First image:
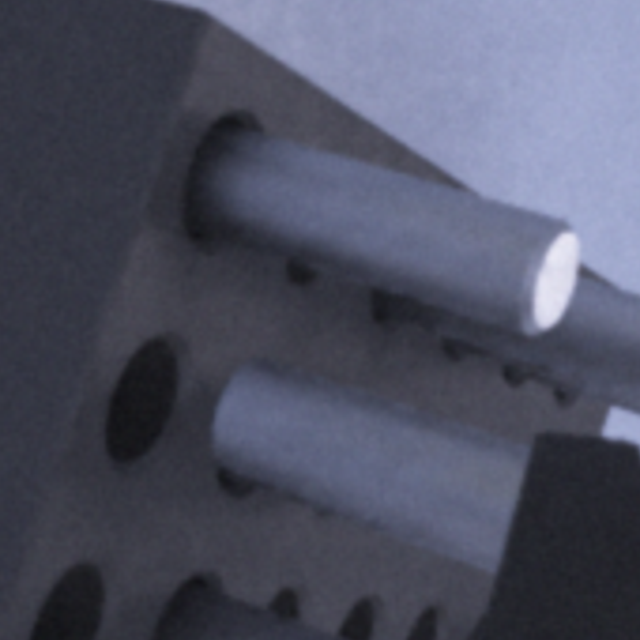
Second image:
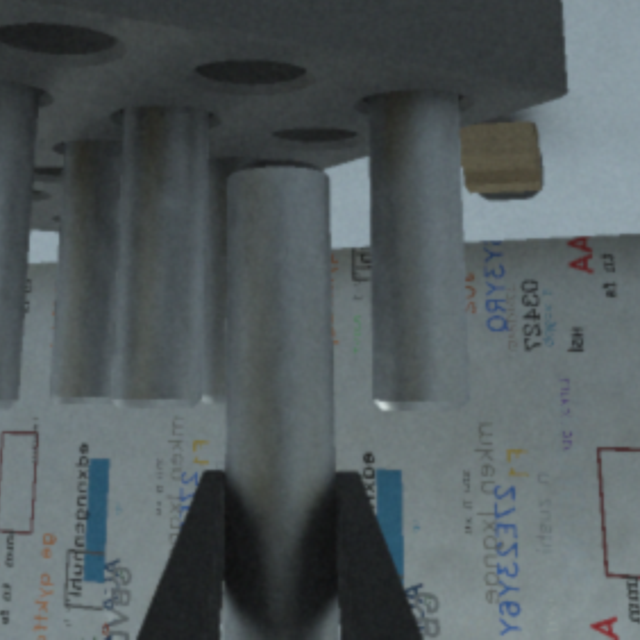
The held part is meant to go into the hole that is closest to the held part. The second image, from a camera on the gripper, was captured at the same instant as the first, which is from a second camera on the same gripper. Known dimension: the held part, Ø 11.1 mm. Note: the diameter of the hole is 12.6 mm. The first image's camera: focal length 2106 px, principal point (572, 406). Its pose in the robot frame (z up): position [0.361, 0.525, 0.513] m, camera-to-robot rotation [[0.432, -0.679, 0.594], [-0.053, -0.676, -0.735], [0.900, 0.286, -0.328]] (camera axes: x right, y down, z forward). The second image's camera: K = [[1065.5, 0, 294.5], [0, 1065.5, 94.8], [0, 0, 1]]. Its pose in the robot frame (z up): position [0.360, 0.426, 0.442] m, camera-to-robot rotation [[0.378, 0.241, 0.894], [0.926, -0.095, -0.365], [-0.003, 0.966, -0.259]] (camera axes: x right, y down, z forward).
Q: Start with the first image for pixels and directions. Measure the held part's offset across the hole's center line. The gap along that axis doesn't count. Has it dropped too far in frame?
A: No
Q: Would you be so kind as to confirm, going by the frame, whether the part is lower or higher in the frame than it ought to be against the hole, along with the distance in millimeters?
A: Higher, 2 mm
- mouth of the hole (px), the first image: (150, 404)
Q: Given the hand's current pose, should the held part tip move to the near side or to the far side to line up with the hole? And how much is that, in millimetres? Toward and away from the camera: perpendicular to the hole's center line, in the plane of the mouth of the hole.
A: far side, 3 mm
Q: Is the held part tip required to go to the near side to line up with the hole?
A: no
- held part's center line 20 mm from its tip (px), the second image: (279, 359)
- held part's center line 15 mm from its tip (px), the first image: (373, 458)
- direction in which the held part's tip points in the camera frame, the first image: [-0.88, -0.29, 0.37]
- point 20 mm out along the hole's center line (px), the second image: (248, 257)
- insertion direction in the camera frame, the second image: [0.00, -0.97, 0.26]
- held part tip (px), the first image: (238, 411)
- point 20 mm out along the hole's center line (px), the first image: (328, 465)
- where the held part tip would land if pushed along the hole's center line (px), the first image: (144, 379)
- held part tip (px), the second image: (278, 170)
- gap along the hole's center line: 11 mm
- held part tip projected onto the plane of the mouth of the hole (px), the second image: (279, 76)
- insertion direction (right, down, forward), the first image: [-0.90, -0.29, 0.33]
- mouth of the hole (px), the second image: (250, 78)
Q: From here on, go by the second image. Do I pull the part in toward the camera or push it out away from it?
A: Push it out away from the camera, 1 mm.
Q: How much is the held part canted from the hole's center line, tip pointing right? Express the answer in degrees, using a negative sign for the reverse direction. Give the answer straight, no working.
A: -1
